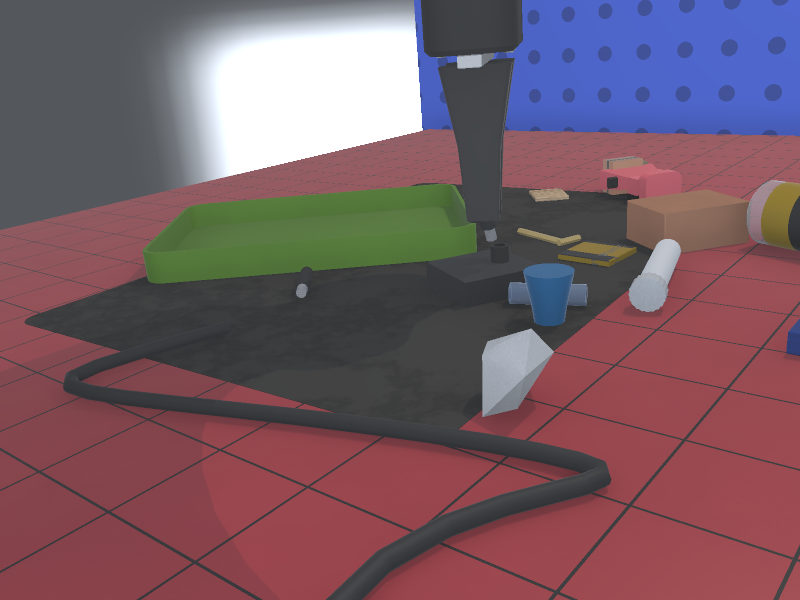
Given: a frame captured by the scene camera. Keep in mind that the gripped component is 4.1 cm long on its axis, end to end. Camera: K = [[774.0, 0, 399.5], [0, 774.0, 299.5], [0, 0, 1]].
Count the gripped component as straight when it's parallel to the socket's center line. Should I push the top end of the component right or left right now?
Right
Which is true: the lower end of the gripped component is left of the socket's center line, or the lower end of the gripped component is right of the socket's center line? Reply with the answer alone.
left
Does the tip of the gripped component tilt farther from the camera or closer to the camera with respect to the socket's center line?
farther
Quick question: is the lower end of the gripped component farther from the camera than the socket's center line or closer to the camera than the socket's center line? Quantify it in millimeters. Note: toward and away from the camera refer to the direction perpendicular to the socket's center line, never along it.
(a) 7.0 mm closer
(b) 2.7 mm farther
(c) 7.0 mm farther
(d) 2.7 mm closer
c
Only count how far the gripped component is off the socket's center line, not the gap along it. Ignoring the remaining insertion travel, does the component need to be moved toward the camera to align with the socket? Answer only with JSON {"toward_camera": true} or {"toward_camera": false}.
{"toward_camera": true}
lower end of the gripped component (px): x=491, y=239
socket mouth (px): x=499, y=245
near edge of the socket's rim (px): x=499, y=246
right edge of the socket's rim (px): x=505, y=244
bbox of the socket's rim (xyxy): [493, 243, 505, 246]
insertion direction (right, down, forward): [0.08, 0.94, 0.33]
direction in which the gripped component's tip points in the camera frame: [0.26, 0.81, 0.52]
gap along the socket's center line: 1.9 mm
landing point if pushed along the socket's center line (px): x=491, y=242
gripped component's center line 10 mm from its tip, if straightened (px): x=491, y=222
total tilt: 17 deg
